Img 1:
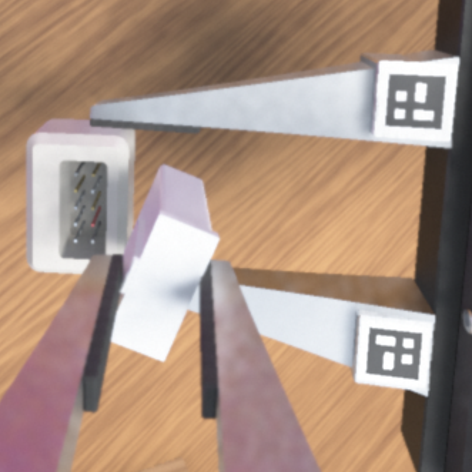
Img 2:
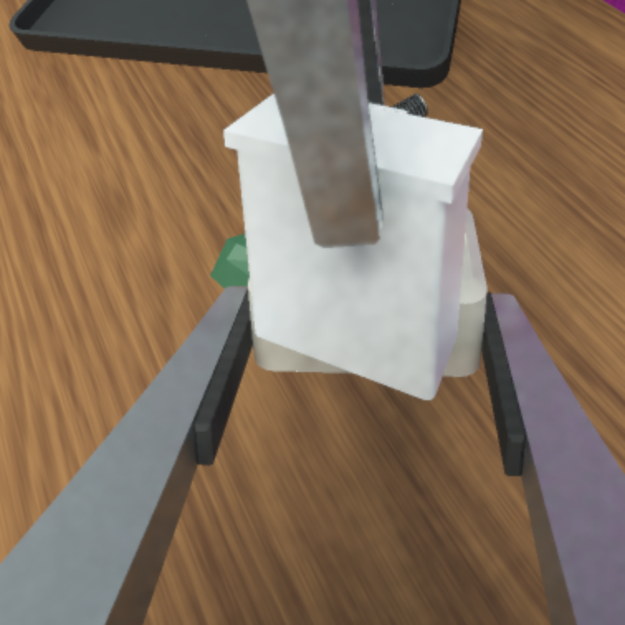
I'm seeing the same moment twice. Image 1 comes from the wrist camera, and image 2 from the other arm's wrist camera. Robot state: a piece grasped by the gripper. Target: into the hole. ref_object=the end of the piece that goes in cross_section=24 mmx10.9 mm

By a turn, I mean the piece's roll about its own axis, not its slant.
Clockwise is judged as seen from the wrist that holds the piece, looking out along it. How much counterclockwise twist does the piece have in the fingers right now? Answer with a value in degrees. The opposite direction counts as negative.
-21
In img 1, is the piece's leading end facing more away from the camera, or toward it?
away
